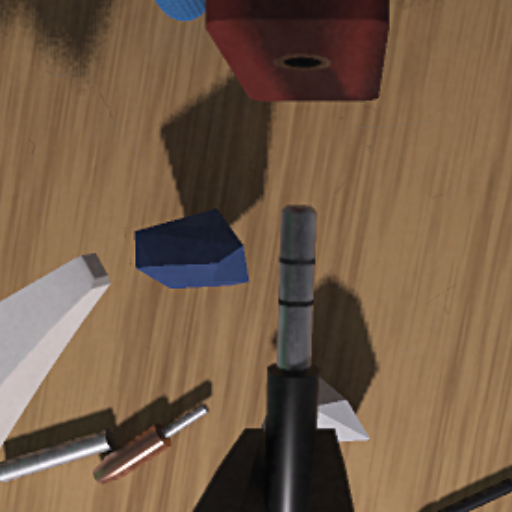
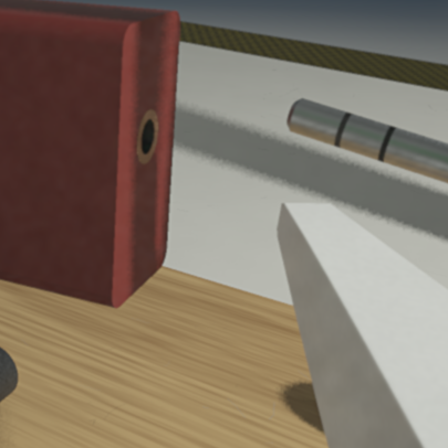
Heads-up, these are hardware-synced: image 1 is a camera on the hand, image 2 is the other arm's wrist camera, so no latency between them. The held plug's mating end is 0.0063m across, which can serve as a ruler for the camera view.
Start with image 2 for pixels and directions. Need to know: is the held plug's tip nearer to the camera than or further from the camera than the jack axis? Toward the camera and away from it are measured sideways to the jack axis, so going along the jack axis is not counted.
nearer
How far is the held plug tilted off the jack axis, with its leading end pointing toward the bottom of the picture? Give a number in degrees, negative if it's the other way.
-11
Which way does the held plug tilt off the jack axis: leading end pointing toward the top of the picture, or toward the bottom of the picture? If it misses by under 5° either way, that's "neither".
up
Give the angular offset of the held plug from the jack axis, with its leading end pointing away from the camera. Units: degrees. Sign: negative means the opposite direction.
0
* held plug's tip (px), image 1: (299, 205)
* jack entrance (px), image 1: (302, 62)
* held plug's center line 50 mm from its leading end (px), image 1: (289, 469)
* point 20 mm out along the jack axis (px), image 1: (303, 171)
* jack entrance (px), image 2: (147, 136)
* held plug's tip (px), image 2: (291, 113)
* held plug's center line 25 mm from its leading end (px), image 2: (436, 159)
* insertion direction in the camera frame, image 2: [-0.88, -0.14, 0.45]
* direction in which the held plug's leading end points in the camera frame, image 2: [-0.84, -0.32, 0.44]
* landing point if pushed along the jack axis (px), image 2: (149, 95)
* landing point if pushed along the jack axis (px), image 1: (298, 48)
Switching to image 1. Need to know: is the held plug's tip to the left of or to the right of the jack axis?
left
